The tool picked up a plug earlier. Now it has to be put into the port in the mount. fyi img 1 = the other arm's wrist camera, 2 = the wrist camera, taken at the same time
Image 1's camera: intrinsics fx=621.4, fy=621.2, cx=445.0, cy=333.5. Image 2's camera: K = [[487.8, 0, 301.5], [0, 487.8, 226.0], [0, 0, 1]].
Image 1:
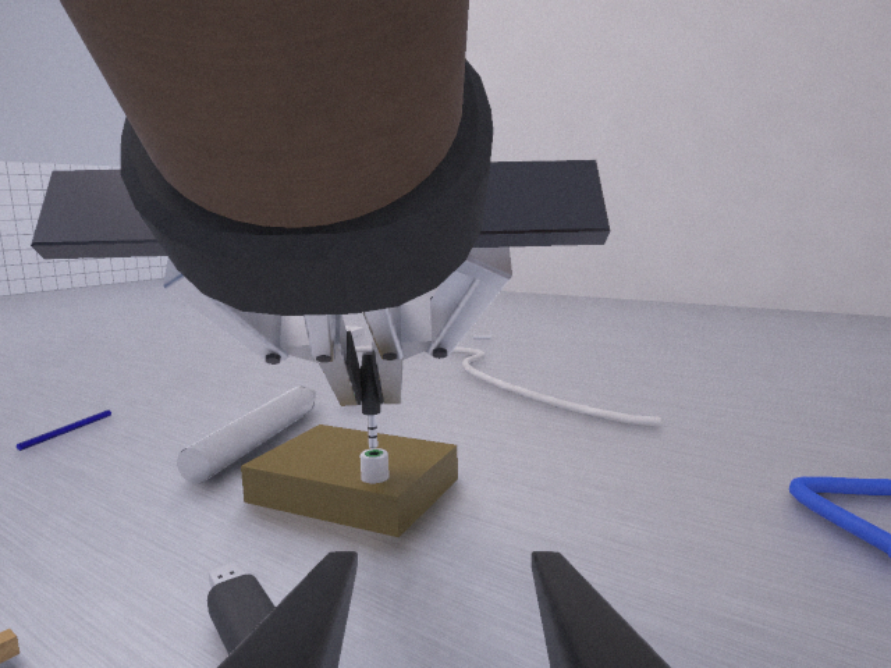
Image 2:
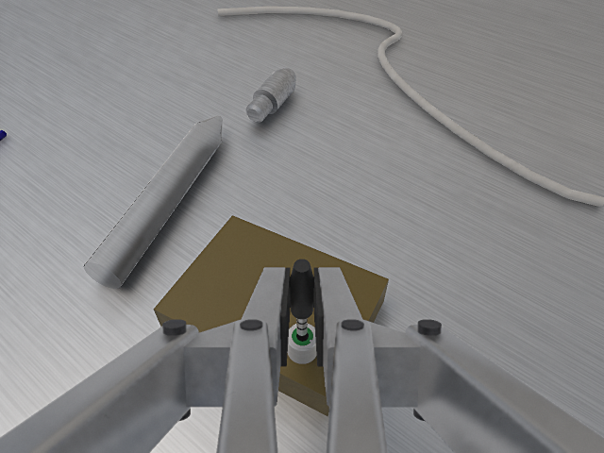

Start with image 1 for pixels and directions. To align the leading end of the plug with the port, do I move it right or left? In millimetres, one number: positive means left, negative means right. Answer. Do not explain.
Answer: 0
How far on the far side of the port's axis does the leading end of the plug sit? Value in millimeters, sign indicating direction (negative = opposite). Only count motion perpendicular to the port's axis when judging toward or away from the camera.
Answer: 0
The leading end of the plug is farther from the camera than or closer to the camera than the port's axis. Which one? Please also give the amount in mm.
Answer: 0 mm
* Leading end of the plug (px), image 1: [373, 447]
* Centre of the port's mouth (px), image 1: [374, 453]
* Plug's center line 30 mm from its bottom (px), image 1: [369, 371]
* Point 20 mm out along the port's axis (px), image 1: [371, 403]
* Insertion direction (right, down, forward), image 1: [0.02, 0.98, 0.20]
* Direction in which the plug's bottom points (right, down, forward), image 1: [0.02, 0.98, 0.20]
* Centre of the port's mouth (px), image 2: [302, 335]
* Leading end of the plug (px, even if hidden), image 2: [302, 331]
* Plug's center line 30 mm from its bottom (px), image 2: [302, 279]
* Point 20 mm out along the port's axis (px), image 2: [302, 303]
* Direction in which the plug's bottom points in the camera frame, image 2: [0.00, 0.66, 0.75]
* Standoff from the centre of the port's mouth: 2 mm
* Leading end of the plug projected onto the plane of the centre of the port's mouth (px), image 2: [302, 335]
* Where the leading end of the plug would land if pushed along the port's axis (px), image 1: [373, 453]
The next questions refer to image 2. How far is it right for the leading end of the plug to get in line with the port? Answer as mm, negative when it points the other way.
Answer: 0
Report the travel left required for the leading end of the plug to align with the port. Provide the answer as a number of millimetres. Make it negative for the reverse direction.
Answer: 0
